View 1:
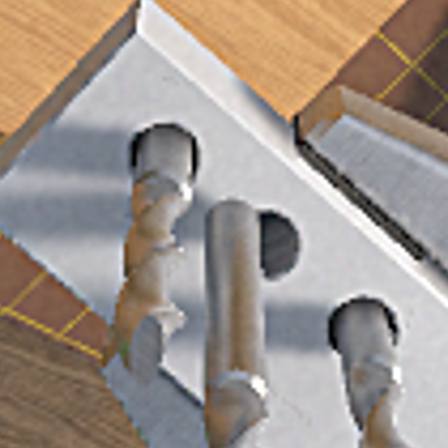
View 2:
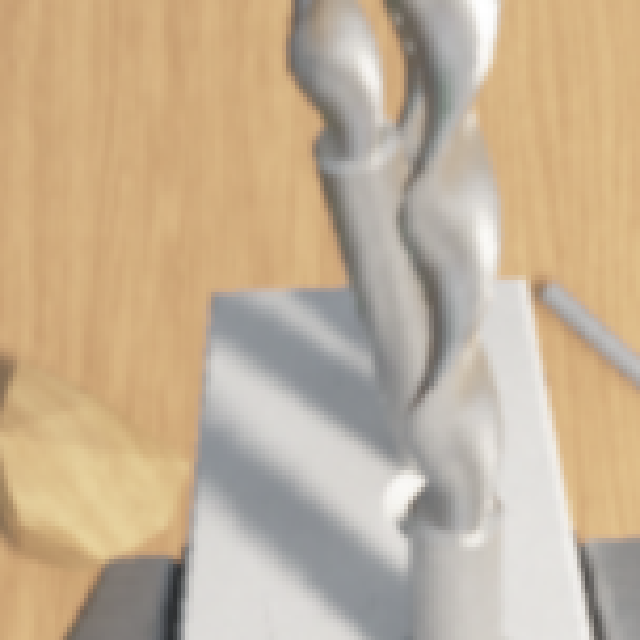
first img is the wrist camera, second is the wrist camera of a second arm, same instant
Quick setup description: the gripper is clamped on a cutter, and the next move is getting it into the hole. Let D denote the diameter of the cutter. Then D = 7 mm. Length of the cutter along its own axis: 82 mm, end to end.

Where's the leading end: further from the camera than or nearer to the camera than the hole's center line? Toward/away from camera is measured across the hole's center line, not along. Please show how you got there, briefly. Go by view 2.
View 2: leading end at [437, 451], hole at [442, 504]
View 1: leading end at [231, 219], hole at [263, 245]
Let g be the gap along the axis, d the offset away from view 2's camera, and s the offset to the right in view 2
s ≈ -0.3 mm
In view 2 it looks 4.4 mm out along the axis: 0.73 g + 0.69 d = 4.4
In view 1 it looks -3.6 mm out along the axis: 0.34 g - 0.72 d - 0.6 s = -3.6
Solving: g = 0.7 mm, d = 5.6 mm
So: Further
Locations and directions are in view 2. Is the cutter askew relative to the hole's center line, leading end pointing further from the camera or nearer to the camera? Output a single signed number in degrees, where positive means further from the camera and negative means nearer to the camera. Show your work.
Leading end at [437, 451]
30 mm back along its center line: [371, 202]
If it were straight, that would be at [430, 160]
The difference has a component of 33.1 px nearer to the camera
At about 6.96 px/mm, that's 33.1 / 6.96 = 4.8 mm
Its rear end leans asin(4.8 / 30) = 9° that way, so its leading end points further from the camera
So: 9
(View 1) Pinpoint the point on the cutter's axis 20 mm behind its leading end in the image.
[233, 310]
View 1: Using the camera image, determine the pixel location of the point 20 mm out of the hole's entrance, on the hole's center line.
[269, 303]
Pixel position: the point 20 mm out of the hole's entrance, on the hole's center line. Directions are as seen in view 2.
[438, 312]
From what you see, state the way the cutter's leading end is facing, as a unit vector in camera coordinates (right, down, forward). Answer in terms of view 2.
[0.21, 0.81, 0.54]
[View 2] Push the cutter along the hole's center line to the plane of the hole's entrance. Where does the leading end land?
[438, 458]
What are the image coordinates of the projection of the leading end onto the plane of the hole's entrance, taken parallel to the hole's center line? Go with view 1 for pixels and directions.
[231, 217]
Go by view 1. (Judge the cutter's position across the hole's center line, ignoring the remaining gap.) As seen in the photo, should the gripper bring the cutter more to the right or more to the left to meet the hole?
It should bring it more to the right.
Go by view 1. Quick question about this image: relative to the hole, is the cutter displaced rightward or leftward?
It's displaced leftward.
